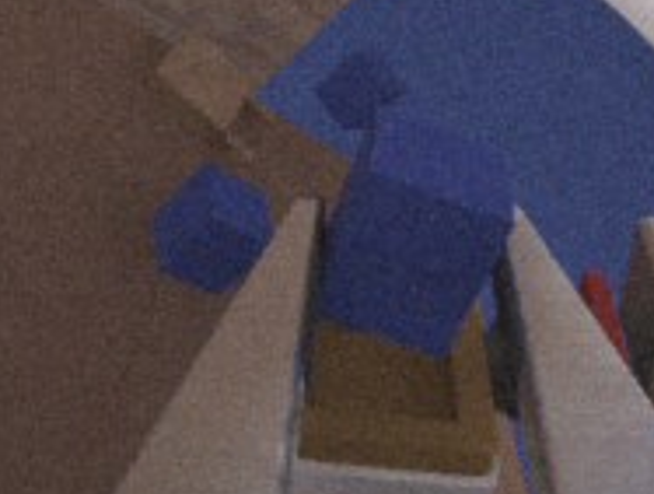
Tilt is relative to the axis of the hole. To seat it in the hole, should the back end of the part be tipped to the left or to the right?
left
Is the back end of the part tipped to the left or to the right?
right
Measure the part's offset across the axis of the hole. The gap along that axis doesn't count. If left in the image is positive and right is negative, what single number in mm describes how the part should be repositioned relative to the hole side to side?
-2.3 mm
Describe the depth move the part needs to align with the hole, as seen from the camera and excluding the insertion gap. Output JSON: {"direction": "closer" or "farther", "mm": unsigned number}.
{"direction": "closer", "mm": 2.3}
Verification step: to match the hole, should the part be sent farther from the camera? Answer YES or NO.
NO
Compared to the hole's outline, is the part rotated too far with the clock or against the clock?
with
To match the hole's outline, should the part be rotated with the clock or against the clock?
against
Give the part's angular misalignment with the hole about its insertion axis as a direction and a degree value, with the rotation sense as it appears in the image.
clockwise 4 deg
